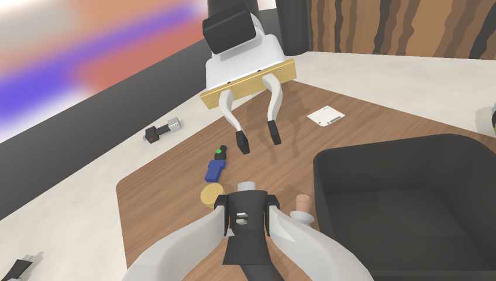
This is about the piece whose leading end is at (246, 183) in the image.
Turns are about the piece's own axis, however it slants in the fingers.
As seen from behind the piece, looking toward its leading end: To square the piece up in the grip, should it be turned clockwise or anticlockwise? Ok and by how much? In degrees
Clockwise, 18.9 degrees
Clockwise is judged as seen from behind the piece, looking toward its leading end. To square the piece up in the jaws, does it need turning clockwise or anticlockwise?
Clockwise
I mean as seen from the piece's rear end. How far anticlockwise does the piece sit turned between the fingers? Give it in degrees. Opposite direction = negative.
18.9
